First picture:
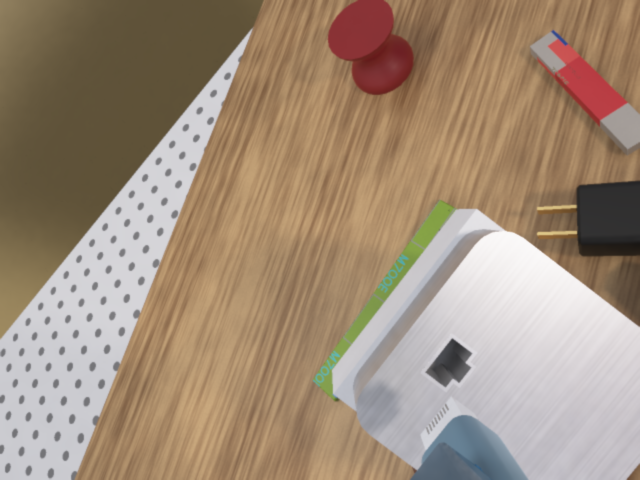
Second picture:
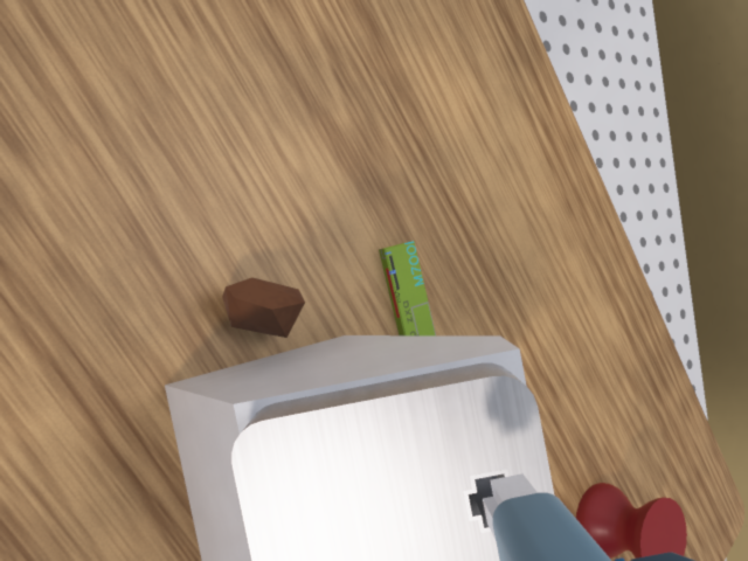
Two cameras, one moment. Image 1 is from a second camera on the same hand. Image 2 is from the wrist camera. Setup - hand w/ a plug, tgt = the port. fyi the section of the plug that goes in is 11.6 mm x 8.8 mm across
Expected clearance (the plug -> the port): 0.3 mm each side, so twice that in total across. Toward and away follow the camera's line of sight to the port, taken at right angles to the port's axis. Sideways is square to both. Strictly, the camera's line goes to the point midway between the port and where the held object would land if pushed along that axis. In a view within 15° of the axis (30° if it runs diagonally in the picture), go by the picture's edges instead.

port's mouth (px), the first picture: (448, 362)
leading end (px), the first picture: (447, 423)
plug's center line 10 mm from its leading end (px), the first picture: (456, 443)
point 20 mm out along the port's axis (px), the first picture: (468, 387)
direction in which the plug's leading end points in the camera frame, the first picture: [0.05, -0.06, 1.00]
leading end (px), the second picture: (511, 504)
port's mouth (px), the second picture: (494, 501)
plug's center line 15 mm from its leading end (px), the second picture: (532, 537)
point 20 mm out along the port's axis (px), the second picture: (512, 540)
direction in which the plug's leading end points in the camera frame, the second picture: [-0.01, -0.01, 1.00]
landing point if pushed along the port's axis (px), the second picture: (489, 462)
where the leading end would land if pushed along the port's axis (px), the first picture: (426, 387)
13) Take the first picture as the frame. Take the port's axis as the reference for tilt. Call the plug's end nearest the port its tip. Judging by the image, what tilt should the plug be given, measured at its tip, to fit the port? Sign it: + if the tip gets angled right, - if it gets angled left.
-2°
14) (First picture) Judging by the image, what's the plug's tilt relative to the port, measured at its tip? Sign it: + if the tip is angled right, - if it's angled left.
2°
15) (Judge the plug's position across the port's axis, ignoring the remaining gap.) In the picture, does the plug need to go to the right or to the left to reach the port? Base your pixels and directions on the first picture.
It needs to go to the right.
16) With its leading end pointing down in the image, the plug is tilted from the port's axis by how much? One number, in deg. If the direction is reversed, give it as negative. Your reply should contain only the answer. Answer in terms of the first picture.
0
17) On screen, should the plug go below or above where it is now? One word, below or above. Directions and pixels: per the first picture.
above
